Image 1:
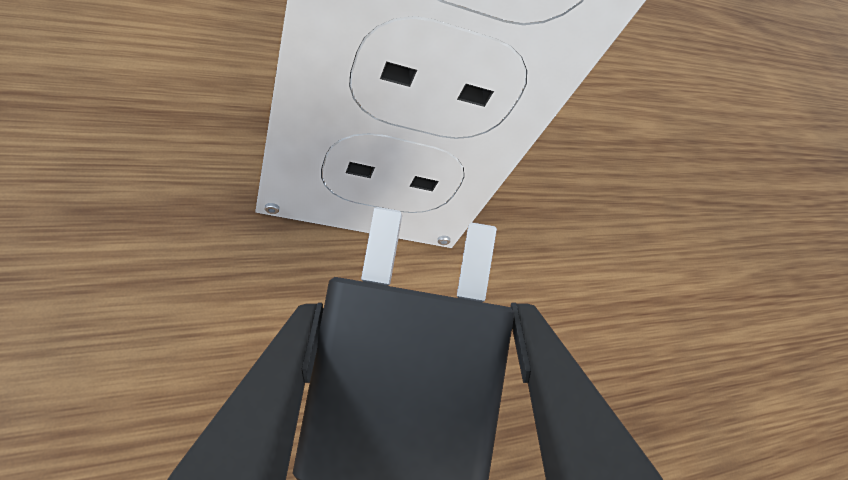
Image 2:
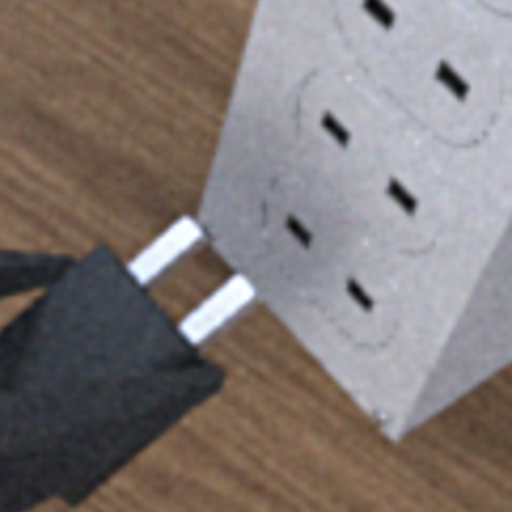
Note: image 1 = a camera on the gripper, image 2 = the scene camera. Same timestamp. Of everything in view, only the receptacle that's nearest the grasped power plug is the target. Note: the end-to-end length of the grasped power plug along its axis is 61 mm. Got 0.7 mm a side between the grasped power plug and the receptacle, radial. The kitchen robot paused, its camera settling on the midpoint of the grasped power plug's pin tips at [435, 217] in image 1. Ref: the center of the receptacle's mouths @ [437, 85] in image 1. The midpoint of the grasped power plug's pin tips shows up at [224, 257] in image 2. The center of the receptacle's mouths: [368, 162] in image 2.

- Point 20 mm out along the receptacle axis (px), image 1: [439, 141]
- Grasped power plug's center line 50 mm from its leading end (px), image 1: [397, 436]
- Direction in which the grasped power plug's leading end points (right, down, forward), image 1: [0.17, -0.98, 0.10]
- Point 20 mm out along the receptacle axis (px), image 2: [300, 205]
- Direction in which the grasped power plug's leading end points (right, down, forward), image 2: [0.75, -0.65, -0.14]
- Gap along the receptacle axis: 41.0 mm
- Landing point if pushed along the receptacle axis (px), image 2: [365, 168]
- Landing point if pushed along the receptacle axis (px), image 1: [433, 92]

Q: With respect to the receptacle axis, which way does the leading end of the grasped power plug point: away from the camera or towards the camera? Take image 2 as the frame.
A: Towards

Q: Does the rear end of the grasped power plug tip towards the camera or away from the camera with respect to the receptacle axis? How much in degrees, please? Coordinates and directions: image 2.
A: Away, 26°

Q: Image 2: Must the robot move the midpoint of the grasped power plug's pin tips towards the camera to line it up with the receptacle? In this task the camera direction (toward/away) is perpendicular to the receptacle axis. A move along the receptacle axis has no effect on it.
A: Yes

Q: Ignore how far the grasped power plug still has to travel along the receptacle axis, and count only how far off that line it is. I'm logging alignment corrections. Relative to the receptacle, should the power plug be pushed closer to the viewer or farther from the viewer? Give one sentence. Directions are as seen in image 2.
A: It should be pushed closer to the viewer.

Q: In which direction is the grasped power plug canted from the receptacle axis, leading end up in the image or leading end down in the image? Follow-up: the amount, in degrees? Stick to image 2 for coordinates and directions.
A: Up, 8°

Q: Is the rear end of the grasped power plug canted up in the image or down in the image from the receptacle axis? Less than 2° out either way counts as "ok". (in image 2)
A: Down

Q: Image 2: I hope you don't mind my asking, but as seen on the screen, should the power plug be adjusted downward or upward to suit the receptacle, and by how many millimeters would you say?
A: Upward, 0.8 mm

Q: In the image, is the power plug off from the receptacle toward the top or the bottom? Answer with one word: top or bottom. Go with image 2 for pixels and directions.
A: bottom

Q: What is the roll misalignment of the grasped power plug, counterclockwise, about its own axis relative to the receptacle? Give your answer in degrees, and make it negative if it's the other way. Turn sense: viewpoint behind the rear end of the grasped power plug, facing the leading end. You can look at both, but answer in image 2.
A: +19

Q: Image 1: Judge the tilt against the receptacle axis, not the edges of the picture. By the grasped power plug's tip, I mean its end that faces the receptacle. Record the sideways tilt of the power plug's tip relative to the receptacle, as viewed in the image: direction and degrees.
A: Right, 11°

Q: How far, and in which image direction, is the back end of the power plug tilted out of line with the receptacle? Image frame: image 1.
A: 11° to the left
